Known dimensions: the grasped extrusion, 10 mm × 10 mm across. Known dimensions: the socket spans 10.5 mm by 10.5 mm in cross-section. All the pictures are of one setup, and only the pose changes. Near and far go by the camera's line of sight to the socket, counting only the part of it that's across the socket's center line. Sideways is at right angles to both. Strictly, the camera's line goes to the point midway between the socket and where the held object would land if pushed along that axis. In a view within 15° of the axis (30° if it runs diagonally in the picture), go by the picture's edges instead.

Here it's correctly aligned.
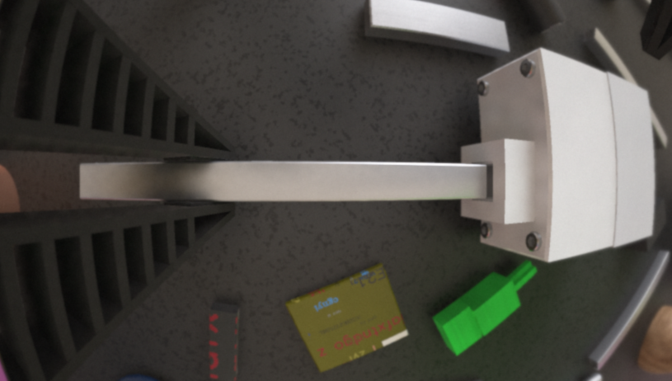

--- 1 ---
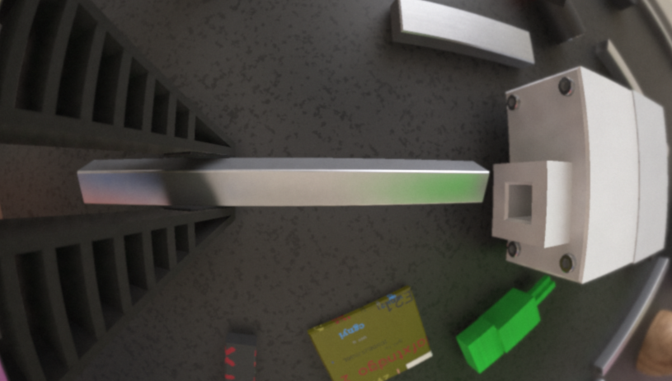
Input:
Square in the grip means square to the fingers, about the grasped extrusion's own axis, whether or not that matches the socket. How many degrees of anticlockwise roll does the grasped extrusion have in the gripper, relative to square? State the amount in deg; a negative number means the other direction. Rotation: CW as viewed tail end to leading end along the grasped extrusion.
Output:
-22
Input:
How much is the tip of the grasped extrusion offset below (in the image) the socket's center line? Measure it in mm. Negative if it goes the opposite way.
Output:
-6.6
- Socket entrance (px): (517, 202)
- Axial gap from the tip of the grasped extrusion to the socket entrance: 9.5 mm

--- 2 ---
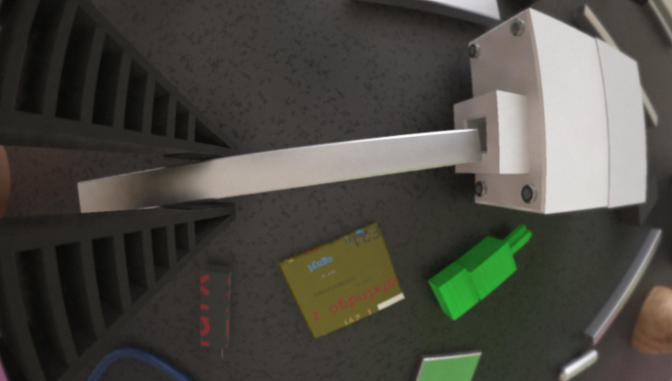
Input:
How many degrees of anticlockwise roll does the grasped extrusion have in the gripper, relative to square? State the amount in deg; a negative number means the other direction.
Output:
0
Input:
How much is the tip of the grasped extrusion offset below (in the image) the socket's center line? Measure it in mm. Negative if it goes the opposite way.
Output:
3.6
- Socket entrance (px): (474, 135)
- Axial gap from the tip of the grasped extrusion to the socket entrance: 0.8 mm

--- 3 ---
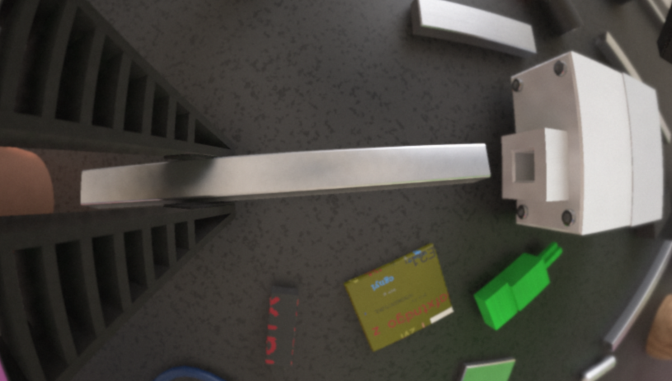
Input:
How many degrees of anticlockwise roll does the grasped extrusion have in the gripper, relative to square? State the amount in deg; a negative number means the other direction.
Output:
10
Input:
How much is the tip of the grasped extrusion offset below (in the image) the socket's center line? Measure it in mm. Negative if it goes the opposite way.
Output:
-0.2
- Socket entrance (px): (522, 165)
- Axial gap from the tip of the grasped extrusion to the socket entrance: 23.7 mm

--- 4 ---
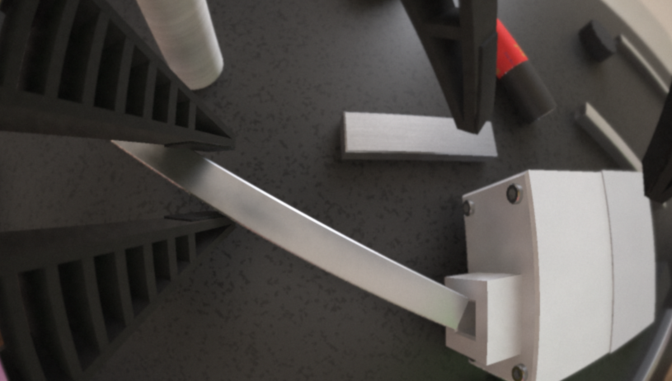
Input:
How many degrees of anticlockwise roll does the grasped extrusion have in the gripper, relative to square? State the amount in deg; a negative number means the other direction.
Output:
14
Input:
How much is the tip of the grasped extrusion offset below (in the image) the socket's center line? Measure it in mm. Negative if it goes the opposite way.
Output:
-2.6
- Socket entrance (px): (464, 317)
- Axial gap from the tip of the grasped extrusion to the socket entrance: 3.4 mm

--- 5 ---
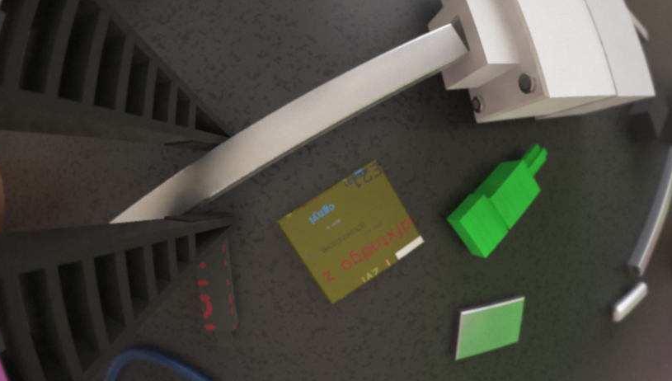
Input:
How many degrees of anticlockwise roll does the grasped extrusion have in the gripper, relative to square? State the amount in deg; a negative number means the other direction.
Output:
-2
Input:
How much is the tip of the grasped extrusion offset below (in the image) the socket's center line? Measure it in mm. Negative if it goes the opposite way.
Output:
1.0
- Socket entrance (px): (454, 40)
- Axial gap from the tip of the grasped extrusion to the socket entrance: 2.3 mm

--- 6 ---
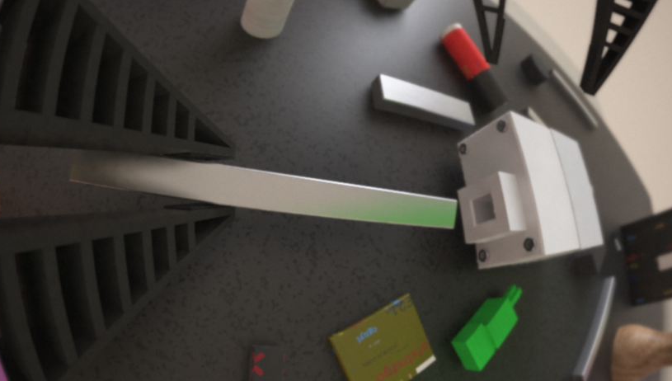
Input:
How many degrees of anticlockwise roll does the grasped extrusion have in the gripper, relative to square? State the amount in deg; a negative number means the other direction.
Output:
-1
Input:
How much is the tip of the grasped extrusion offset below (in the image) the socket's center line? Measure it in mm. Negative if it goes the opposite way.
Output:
2.4
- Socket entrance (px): (482, 208)
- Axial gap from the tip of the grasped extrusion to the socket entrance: 22.5 mm

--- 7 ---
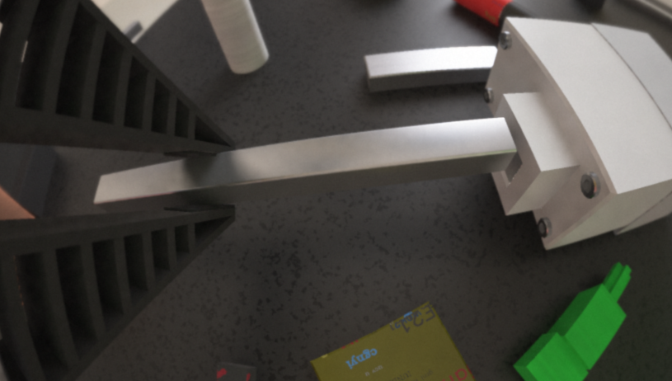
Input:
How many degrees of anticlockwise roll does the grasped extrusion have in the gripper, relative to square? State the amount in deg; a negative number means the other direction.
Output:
27
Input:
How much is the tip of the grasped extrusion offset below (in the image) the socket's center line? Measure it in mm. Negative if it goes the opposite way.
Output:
-3.2
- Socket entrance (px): (506, 157)
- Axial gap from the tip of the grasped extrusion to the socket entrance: 3.3 mm
